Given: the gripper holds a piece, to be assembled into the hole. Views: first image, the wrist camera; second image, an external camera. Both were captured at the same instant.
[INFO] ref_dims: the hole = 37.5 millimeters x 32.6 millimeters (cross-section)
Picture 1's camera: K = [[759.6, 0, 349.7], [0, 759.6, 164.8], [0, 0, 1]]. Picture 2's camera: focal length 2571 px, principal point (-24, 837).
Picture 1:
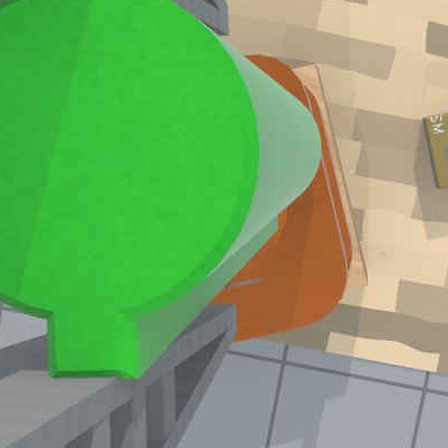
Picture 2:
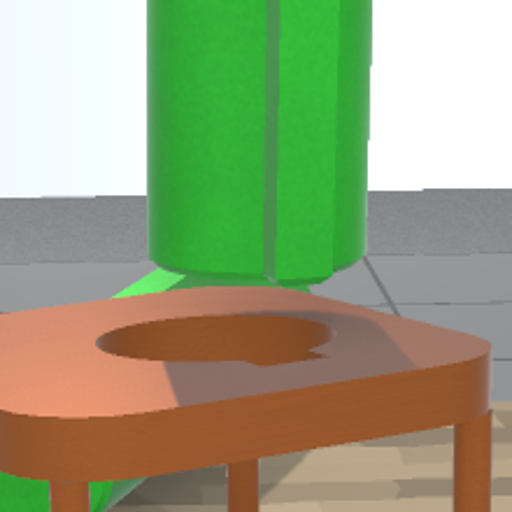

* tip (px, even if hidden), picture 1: (260, 148)
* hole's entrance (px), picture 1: (224, 204)
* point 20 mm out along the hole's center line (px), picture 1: (207, 209)
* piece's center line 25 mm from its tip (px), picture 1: (245, 148)
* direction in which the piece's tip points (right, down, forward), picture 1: [0.01, -0.03, 1.00]
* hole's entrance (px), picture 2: (215, 337)
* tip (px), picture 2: (255, 261)
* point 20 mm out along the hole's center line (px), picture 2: (211, 186)
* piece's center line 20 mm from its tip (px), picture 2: (258, 114)
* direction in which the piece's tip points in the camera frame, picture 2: [0.03, 0.92, 0.39]
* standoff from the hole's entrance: 7.2 mm
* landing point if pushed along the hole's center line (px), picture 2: (256, 313)
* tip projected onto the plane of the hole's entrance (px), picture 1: (264, 148)
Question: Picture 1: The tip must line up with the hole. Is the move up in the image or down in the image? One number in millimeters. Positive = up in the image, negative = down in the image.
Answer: -14.4
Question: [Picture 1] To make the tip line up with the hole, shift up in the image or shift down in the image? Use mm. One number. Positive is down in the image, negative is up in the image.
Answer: 14.4
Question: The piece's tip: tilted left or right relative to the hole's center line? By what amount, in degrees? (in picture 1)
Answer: 1° left
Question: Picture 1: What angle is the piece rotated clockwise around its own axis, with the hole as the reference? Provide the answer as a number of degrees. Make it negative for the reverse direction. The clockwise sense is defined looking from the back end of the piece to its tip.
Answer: 12
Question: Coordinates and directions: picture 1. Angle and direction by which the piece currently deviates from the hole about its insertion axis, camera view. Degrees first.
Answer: 12° clockwise
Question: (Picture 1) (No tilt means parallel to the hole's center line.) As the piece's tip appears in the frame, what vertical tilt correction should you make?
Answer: Tip tilted down
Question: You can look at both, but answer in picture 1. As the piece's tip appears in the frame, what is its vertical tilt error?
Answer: Tip tilted up
